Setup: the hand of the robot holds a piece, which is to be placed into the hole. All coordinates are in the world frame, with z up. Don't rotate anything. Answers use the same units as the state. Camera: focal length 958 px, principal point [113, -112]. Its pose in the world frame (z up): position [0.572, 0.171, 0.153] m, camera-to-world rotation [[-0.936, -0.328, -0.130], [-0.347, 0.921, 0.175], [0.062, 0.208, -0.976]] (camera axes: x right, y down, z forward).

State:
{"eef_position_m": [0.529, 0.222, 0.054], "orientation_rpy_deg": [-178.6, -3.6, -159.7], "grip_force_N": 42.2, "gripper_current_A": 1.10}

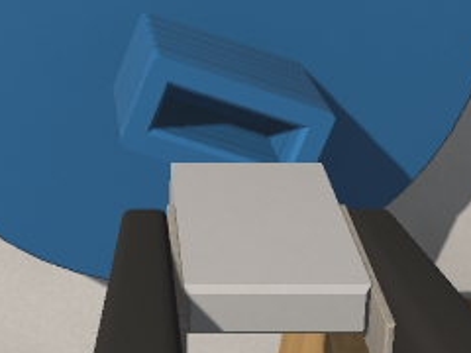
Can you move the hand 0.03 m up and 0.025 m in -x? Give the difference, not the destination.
[-0.025, 0.000, 0.030]
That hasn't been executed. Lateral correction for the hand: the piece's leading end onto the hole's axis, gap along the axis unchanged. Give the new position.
[0.529, 0.221, 0.054]
